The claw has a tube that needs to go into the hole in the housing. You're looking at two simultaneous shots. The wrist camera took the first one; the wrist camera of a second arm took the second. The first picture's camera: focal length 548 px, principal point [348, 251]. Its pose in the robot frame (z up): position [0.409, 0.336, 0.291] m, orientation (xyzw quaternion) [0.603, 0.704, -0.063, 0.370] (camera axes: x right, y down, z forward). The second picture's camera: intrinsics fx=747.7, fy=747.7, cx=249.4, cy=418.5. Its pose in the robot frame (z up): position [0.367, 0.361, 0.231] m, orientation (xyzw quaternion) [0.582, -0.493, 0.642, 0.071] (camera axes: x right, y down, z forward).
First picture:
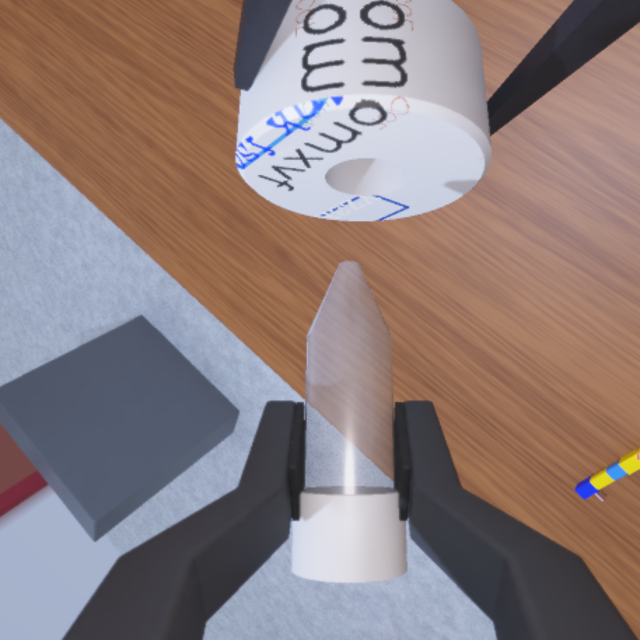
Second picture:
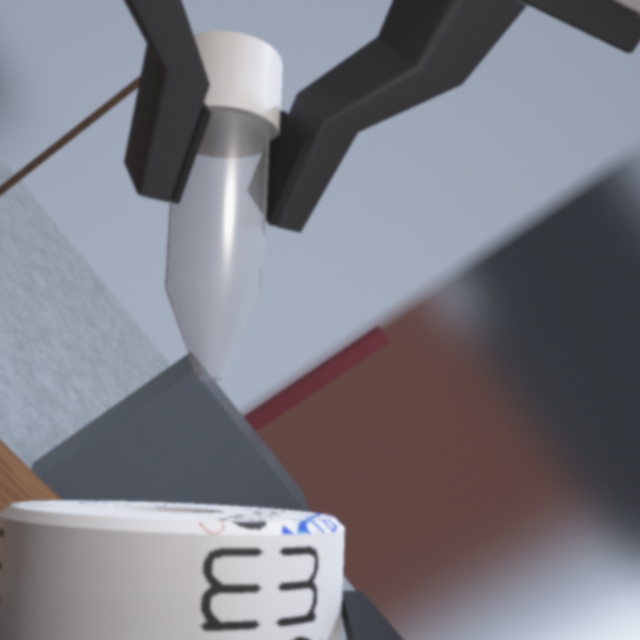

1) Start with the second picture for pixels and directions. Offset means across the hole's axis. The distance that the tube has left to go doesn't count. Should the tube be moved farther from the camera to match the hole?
Yes
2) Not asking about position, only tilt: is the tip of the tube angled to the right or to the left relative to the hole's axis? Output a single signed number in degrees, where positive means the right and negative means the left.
0
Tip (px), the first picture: [349, 264]
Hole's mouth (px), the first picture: [366, 178]
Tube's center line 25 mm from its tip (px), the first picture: [349, 383]
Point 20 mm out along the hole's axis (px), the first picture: [367, 257]
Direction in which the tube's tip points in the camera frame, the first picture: [0.00, -0.94, 0.33]
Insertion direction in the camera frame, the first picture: [0.00, -0.94, 0.33]
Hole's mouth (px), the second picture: [169, 509]
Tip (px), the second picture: [209, 378]
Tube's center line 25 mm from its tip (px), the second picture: [216, 240]
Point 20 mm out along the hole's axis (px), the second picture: [175, 397]
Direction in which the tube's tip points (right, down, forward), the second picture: [-0.05, 1.00, -0.08]
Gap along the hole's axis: 23.3 mm
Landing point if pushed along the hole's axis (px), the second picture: [202, 511]
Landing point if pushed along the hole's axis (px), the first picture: [349, 167]
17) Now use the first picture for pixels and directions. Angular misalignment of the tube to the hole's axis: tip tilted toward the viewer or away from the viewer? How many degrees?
0°
